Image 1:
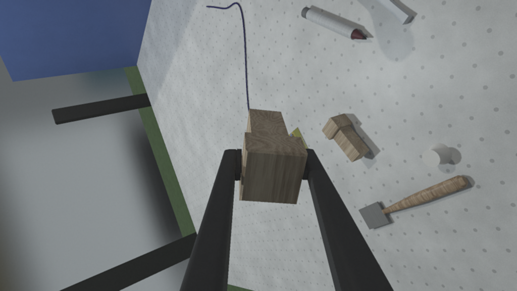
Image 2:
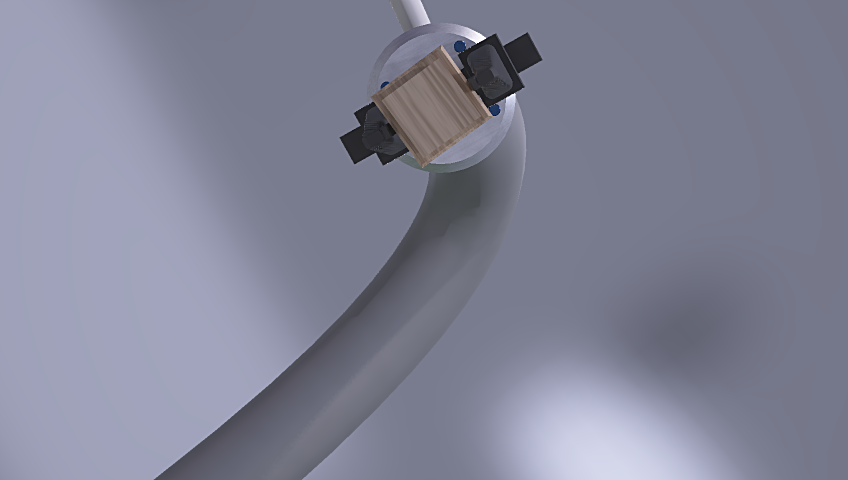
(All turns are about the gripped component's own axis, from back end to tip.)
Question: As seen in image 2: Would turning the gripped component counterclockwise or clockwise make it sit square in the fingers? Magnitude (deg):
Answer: clockwise, 7.1 degrees

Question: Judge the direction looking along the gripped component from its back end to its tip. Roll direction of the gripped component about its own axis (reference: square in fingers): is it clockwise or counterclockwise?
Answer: clockwise

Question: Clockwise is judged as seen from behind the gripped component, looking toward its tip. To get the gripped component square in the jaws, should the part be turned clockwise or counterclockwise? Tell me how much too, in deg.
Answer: counterclockwise, 7.1 degrees

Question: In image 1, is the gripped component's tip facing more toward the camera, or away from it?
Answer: away

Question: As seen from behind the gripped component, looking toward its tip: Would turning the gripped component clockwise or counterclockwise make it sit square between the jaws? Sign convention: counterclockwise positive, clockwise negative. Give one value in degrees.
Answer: 7.1
